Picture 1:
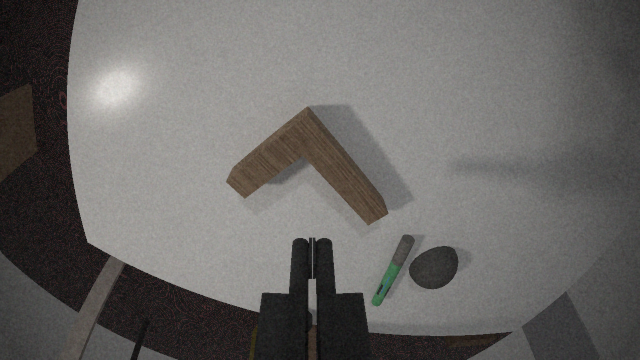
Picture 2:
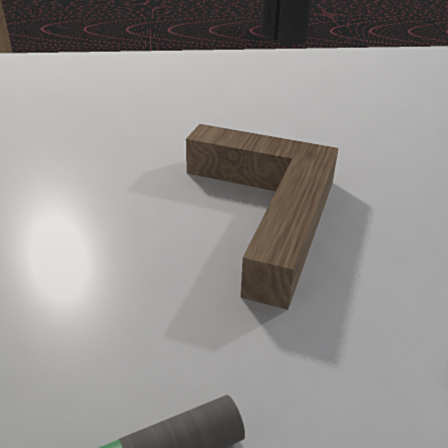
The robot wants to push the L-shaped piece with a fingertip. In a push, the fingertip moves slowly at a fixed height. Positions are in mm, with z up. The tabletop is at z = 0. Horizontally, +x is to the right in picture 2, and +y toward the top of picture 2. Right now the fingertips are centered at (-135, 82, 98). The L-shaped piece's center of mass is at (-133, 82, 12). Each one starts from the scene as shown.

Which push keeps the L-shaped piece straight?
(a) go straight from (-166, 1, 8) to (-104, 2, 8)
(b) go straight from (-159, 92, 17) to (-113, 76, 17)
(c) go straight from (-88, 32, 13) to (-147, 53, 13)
(b)

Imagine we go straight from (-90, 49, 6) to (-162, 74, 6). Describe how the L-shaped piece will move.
It slides, and turns clockwise by about 40° (seen from above).

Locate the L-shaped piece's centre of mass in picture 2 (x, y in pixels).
(274, 191)

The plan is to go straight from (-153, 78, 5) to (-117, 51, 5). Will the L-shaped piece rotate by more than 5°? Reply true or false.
true

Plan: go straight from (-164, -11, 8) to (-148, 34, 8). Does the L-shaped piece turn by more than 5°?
No

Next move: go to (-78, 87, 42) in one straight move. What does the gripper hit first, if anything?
Nothing

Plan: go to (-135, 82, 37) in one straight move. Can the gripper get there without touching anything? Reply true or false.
true

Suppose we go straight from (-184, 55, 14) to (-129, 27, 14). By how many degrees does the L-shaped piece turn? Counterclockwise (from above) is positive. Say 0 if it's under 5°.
19

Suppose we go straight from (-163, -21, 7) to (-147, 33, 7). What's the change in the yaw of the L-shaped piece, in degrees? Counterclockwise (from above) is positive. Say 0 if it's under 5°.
0

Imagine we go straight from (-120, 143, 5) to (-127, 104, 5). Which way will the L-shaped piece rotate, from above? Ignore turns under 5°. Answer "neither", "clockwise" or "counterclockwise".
neither
